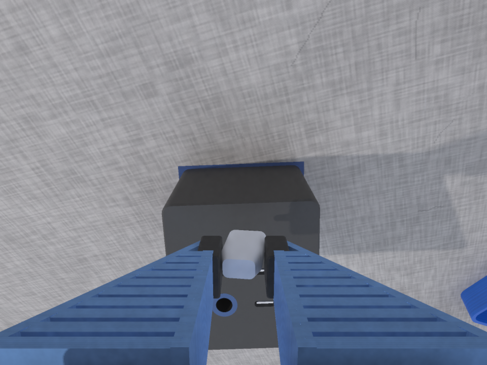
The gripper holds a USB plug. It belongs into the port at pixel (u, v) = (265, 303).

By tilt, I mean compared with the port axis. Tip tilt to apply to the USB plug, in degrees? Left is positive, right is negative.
+7.5°
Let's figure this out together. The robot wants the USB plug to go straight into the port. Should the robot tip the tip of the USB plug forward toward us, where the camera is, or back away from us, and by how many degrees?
Forward toward us, 2.2 degrees.
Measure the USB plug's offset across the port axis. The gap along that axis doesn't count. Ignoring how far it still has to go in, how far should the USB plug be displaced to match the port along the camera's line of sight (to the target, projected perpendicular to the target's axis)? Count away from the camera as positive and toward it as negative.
+36 mm
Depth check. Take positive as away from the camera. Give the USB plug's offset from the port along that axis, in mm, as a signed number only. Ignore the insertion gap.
-36
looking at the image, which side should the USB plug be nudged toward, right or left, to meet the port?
right
